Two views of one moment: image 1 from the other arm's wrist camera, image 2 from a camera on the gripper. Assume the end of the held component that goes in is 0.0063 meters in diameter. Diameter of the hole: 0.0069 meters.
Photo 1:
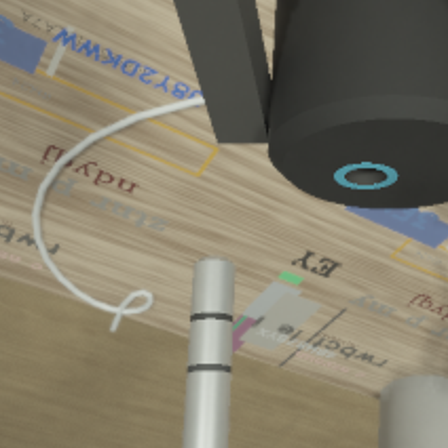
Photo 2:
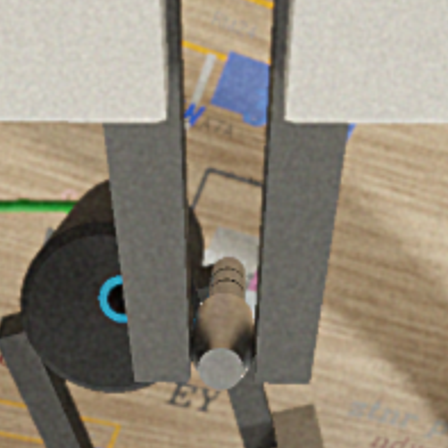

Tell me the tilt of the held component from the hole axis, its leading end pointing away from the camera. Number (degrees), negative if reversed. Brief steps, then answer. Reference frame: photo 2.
Leading end at (228, 271)
50 mm back along its center line: (220, 368)
If it were straight, that would be at (229, 373)
The difference has a component of 2.8 px nearer to the camera
At about 6.81 px/mm, that's 2.8 / 6.81 = 0.4 mm
Its tail end leans asin(0.4 / 50) = 0° that way
Final answer: 0
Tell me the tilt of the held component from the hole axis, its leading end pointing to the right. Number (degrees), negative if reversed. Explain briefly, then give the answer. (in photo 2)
Leading end at (228, 271)
50 mm back along its center line: (220, 368)
If it were straight, that would be at (229, 373)
The difference has a component of 9.7 px to the left
At about 7.3 px/mm, that's 9.7 / 7.3 = 1.3 mm
Its tail end leans asin(1.3 / 50) = 1° that way, so its leading end points to the right
Final answer: +1
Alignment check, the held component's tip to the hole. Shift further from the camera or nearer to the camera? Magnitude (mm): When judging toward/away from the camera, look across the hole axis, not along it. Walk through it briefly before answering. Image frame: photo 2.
Photo 2: leading end at (228, 271), hole at (123, 299)
Photo 1: leading end at (215, 259), hole at (366, 176)
Let g be the gap along the axis, d the offset away from photo 2's camera, and s the offset to the right in photo 2
s ≈ 19.5 mm
In photo 2 it looks -11.9 mm out along the axis: 0.32 g + 0.93 d - 0.16 s = -11.9
In photo 1 it looks 12.9 mm out along the axis: 0.91 g - 0.37 d - 0.17 s = 12.9
Solving: g = 12.3 mm, d = -13.7 mm
Final answer: 13.7 mm further
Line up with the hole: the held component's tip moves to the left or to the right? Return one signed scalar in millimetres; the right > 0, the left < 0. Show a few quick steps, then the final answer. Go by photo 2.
Leading end at (228, 271), hole at (123, 299)
Gap along the axis ≈ 12.2 mm
Pushed straight in, it lands at (228, 255)
Its miss has a component of 95.2 px to the right
Scale that way ≈ 4.88 px/mm
Offset = 95.2 / 4.88 = 19.5 mm
Final answer: -19.5
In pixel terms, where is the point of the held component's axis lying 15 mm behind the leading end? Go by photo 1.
(209, 357)
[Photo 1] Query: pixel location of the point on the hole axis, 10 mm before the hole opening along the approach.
(366, 236)
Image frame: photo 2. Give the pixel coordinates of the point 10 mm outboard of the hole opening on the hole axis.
(117, 314)
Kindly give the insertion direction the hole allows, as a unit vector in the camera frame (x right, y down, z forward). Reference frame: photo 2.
[0.03, -0.44, 0.90]
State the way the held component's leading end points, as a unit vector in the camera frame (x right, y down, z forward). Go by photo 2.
[0.05, -0.43, 0.90]
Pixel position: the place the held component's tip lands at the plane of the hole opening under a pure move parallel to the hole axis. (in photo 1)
(220, 187)
